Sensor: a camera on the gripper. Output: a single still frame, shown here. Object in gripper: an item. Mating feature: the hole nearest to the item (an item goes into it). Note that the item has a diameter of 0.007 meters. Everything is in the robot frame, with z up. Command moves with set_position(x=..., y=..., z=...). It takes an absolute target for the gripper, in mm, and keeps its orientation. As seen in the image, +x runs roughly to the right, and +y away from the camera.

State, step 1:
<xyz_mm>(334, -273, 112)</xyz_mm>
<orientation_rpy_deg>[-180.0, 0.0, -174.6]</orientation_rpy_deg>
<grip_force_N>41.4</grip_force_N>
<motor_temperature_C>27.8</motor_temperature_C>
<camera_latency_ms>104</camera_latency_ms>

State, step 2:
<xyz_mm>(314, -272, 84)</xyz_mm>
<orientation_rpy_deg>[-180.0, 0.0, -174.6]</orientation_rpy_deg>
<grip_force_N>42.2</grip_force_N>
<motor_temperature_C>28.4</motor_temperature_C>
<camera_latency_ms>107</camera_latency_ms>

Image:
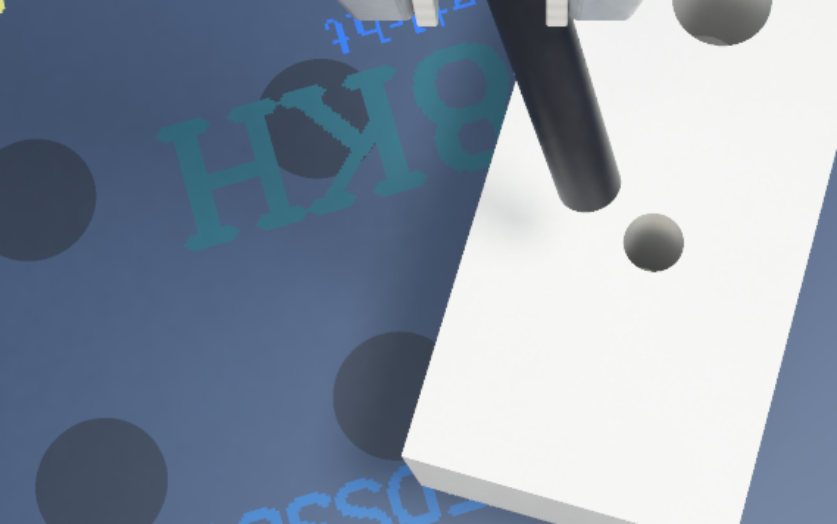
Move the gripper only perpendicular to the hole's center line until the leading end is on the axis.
set_position(x=322, y=-272, z=84)

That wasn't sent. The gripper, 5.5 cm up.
set_position(x=314, y=-272, z=139)
